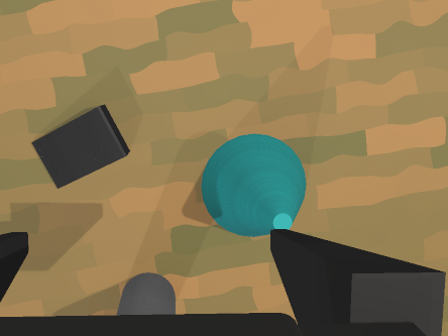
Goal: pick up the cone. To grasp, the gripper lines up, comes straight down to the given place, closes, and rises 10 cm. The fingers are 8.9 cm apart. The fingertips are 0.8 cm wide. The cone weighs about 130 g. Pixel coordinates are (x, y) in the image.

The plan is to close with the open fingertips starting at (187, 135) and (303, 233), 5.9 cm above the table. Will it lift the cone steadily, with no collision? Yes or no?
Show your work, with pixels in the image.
Way in: clear.
The fingers overlap it by 2.2 cm from their tips.
Width at the pads: 2.7 cm
Once gripped, the pads press on it about 20° from head-on.
Weight: about 130 g
Center of mass: (260, 194), 0.1 cm horizontally from the middle of where it's gripped
The pads can hold that.
Answer: Yes
